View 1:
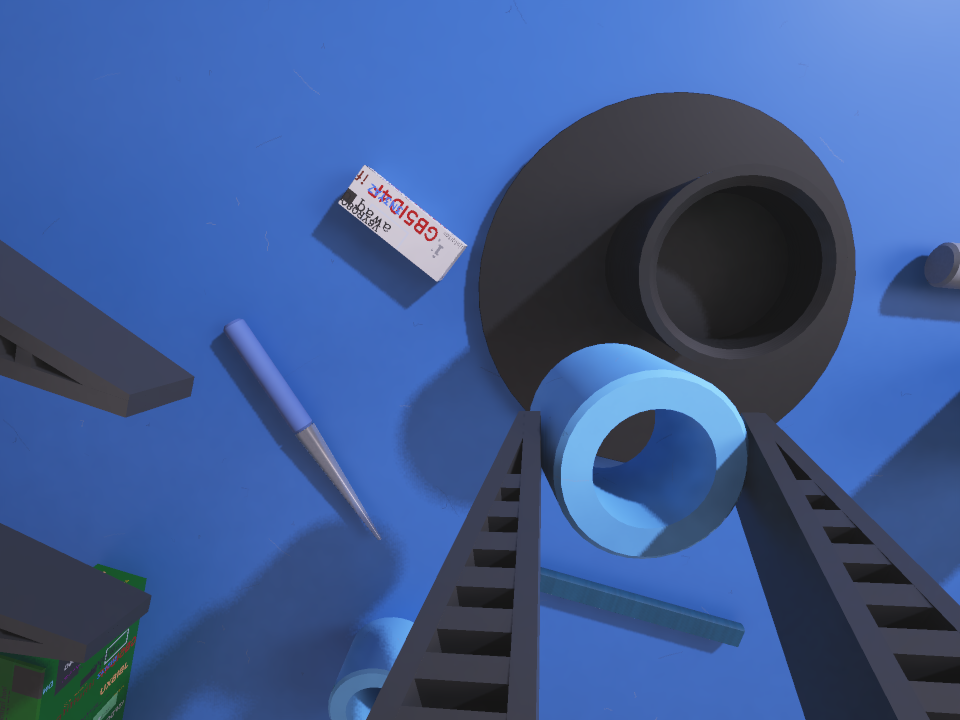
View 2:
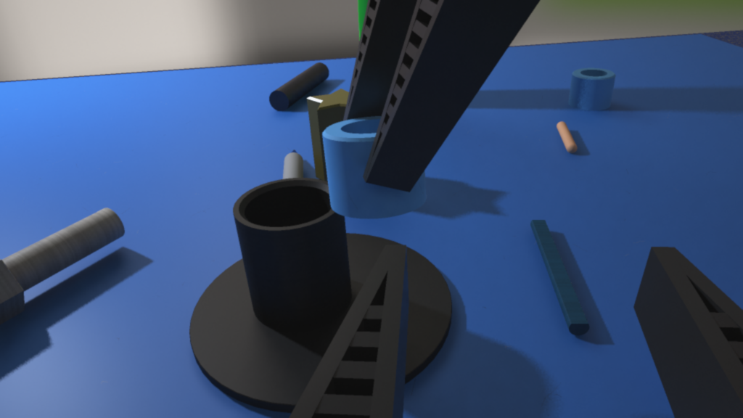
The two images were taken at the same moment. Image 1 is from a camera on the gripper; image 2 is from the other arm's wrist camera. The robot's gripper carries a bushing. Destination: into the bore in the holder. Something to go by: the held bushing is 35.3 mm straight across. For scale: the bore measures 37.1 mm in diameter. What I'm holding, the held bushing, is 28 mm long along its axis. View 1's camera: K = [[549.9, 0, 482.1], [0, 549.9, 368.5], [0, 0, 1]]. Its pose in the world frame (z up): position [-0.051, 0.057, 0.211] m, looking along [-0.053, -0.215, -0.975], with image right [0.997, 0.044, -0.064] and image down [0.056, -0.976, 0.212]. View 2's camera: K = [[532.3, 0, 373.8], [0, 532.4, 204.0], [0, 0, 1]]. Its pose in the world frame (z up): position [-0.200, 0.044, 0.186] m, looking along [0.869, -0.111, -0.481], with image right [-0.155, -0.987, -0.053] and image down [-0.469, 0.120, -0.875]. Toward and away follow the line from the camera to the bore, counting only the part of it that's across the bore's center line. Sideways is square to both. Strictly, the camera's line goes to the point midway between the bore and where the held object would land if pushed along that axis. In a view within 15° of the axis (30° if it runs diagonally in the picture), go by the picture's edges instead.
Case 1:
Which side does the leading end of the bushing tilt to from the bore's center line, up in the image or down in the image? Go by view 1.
down
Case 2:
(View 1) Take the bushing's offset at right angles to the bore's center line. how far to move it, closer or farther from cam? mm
farther, 9.2 mm
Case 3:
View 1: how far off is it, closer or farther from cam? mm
closer, 9.2 mm
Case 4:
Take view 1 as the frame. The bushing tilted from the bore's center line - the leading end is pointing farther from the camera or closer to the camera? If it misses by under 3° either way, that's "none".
closer
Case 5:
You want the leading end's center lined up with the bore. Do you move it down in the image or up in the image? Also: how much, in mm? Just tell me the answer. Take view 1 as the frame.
up, 43.7 mm
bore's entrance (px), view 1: (741, 270)
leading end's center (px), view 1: (607, 421)
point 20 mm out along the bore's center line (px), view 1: (783, 274)
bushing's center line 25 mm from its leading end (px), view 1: (648, 463)
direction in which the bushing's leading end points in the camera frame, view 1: [-0.08, -0.21, 0.97]
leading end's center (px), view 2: (378, 200)
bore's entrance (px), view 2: (288, 201)
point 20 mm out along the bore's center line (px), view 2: (281, 157)
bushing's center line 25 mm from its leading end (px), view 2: (372, 134)
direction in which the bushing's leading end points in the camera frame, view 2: [0.08, 0.93, 0.35]
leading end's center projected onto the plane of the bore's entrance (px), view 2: (379, 226)
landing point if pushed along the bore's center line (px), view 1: (599, 407)
